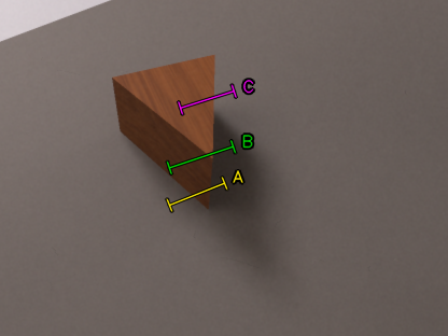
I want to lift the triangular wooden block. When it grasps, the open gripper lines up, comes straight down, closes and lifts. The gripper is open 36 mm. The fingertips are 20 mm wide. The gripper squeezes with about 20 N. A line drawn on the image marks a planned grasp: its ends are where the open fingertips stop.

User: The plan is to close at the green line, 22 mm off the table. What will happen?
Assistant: It's held firmly, and lifts cleanly.
